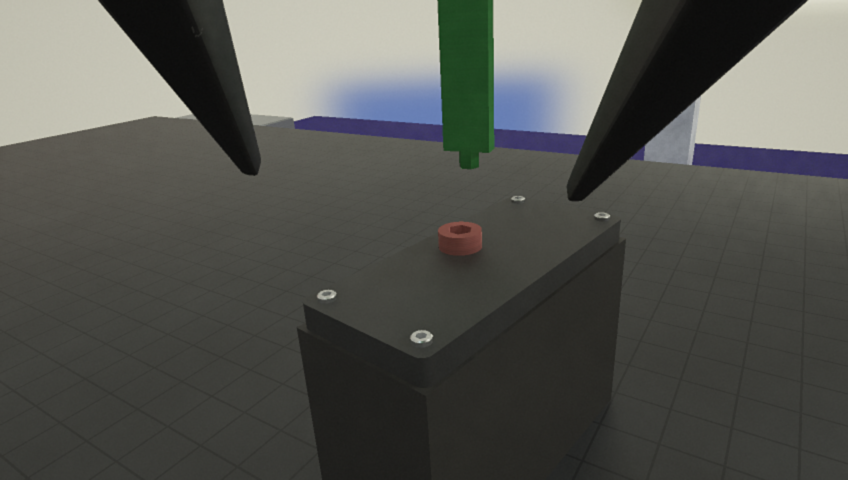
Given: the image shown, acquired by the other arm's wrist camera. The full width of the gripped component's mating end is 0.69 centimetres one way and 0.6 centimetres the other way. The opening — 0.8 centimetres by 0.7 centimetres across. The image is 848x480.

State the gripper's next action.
Twist the gripped component 19 deg clockwise, as seen from its rear end. Move the gripped component 3.6 mm left and 18.1 mm toward the camera. Then push it straight in.
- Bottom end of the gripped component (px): [469, 166]
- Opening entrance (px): [459, 229]
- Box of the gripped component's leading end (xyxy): [459, 164, 478, 169]
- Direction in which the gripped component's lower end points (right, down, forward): [0.05, 0.92, 0.38]
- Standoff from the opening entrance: 15.0 mm
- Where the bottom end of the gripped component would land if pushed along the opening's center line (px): [470, 209]
